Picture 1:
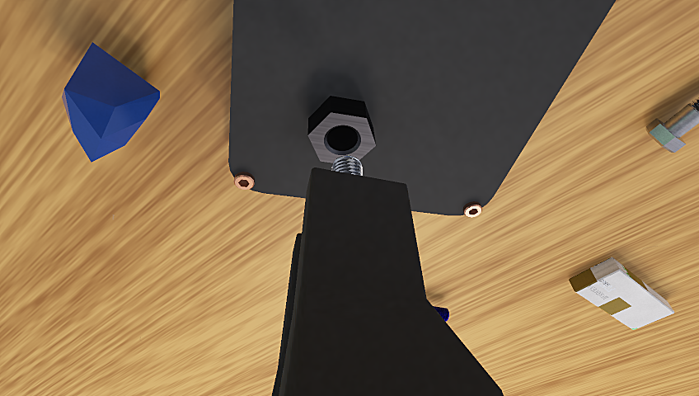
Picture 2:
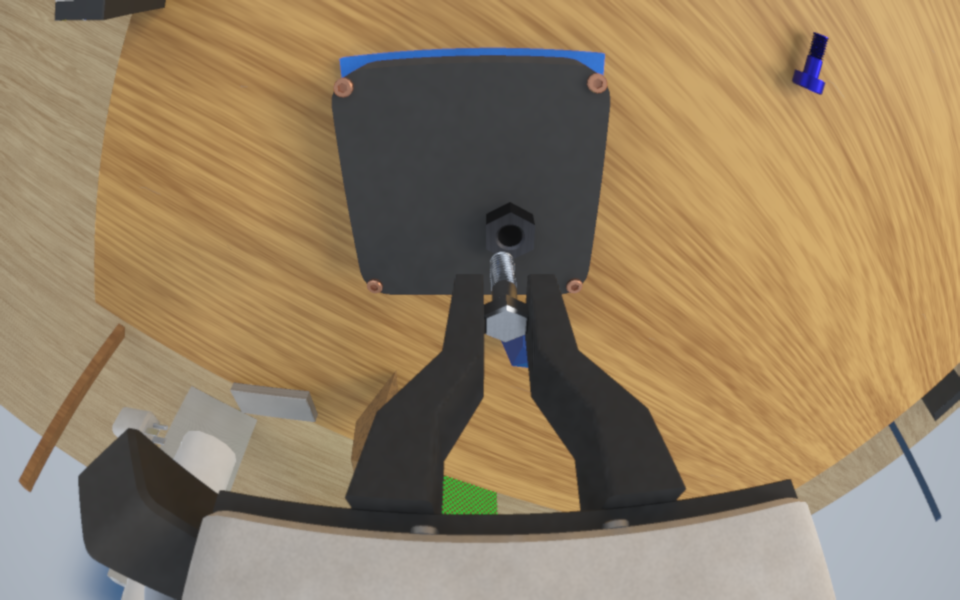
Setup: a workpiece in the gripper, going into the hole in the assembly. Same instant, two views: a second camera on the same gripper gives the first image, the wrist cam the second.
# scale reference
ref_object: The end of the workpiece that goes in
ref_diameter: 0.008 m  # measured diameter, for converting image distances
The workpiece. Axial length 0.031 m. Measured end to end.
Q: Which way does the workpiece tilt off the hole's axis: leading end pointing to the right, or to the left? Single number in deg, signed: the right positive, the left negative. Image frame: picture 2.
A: -1
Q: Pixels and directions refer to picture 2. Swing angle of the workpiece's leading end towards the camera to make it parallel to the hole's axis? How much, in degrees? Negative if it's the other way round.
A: -3
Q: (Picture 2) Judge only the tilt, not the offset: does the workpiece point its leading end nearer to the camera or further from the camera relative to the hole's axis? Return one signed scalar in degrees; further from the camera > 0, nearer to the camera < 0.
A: -3
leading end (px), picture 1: [347, 166]
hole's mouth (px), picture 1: [342, 140]
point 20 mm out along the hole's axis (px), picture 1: [345, 187]
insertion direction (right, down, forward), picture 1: [-0.05, -0.70, 0.71]
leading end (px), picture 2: [502, 261]
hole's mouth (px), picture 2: [510, 237]
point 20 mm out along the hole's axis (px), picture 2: [512, 268]
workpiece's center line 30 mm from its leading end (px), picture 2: [506, 325]
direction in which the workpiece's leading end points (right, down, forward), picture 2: [0.00, -0.66, 0.75]
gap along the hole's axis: 15 mm
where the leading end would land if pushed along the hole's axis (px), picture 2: [500, 237]
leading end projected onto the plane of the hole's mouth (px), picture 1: [344, 131]
